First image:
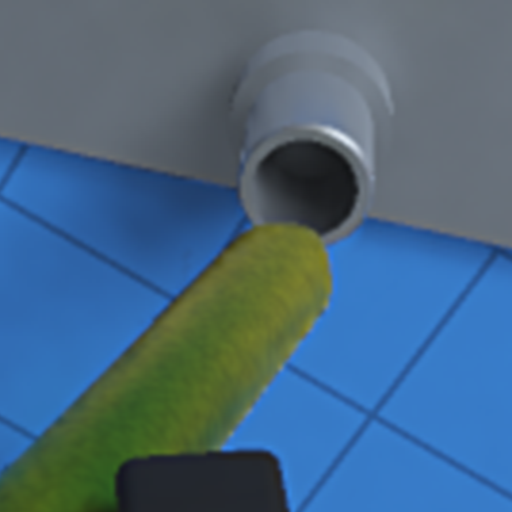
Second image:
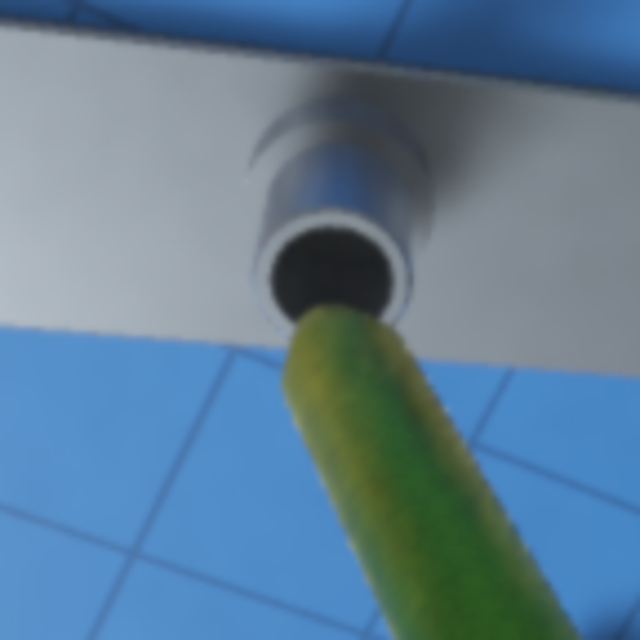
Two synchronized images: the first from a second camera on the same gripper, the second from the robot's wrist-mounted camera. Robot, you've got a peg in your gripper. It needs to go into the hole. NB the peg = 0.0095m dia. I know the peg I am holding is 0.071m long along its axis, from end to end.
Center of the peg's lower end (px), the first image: (296, 255)
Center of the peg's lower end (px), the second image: (329, 339)
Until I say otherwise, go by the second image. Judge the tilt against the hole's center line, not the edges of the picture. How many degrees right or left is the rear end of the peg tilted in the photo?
15° right.
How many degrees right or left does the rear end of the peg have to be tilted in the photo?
15° left.
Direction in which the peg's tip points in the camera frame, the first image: [0.37, -0.26, 0.89]
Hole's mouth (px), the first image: (304, 189)
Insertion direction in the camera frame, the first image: [0.12, -0.35, 0.93]
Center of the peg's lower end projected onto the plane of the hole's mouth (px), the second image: (335, 272)
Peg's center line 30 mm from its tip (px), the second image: (442, 555)
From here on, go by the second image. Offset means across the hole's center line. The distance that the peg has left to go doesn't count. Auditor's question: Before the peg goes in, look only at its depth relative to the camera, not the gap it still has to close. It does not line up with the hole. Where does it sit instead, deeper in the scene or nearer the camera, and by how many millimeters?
Nearer the camera, 1 mm
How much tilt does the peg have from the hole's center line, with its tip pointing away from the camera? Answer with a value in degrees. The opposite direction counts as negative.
-1
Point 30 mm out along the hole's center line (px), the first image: (292, 340)
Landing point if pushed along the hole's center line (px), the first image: (301, 197)
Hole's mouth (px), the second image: (332, 281)
